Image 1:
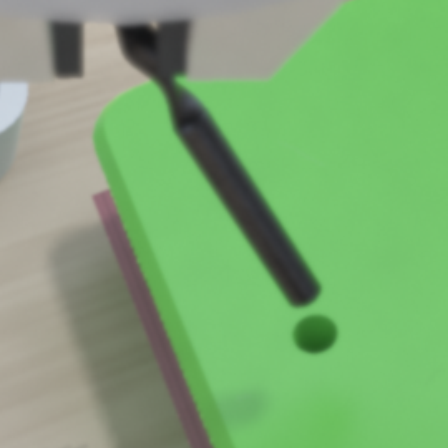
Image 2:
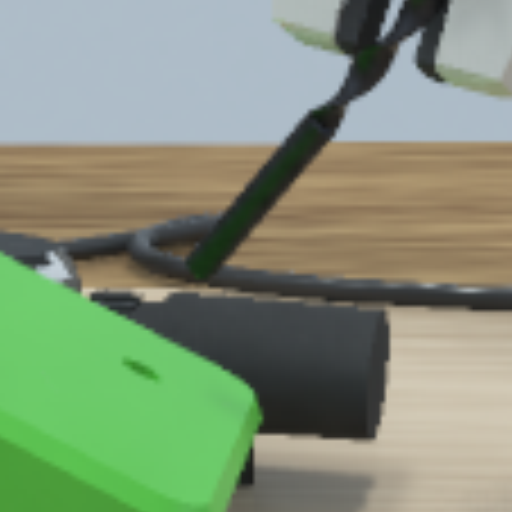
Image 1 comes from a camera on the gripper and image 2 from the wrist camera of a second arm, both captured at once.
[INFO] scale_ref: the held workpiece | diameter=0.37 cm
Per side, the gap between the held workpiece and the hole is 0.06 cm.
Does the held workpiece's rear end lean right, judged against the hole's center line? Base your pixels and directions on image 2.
yes

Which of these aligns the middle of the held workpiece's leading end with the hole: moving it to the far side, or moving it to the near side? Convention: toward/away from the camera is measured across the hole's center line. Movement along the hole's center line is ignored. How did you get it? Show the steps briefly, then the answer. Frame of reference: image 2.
Image 2: leading end at (198, 269), hole at (141, 369)
Image 1: leading end at (306, 296), hole at (315, 334)
Let g be the gap along the axis, d the offset away from image 2's camera, and s the offset to the right in image 2
s ≈ 0.6 mm
In image 2 it looks 12.5 mm out along the axis: 0.97 g + 0.23 d = 12.5
In image 1 it looks 3.7 mm out along the axis: 0.51 g - 0.84 d - 0.18 s = 3.7
Solving: g = 12.2 mm, d = 2.9 mm
Answer: near side

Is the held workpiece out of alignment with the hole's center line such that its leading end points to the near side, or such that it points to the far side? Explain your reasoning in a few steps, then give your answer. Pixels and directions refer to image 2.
If it were straight, the held workpiece would be seen about 79° from end-on
It's seen about 58° from end-on
Its rear end leans 79 - 58 = 21° to the near side, so its leading end points to the far side
Answer: far side

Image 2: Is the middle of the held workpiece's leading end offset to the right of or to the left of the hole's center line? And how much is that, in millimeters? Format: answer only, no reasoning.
right, 0.6 mm

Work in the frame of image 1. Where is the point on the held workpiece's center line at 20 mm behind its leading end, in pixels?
(209, 149)

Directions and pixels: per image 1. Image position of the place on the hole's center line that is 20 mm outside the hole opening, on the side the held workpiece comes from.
(290, 229)

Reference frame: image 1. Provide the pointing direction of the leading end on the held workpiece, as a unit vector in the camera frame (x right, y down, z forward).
[0.51, 0.69, 0.51]

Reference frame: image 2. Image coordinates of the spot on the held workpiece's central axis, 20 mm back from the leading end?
(302, 146)

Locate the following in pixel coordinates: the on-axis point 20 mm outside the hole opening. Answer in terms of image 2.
(222, 206)

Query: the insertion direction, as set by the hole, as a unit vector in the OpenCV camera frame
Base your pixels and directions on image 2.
[-0.43, 0.89, 0.16]

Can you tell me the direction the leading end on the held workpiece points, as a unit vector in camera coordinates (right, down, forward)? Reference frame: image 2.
[-0.51, 0.68, 0.52]

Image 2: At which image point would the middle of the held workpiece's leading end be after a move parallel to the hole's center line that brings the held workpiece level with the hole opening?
(149, 367)

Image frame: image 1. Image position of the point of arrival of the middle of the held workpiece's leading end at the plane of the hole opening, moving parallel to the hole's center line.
(320, 357)

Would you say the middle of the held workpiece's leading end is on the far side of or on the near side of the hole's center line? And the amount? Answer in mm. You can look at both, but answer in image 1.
near side, 2.9 mm

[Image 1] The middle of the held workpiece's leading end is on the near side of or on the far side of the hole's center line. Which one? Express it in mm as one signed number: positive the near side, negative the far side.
2.9

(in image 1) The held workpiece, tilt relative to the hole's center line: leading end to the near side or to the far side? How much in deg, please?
near side, 19°

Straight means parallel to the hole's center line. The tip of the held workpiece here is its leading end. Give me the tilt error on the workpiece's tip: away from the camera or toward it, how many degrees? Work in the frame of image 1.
Toward the camera, 19°
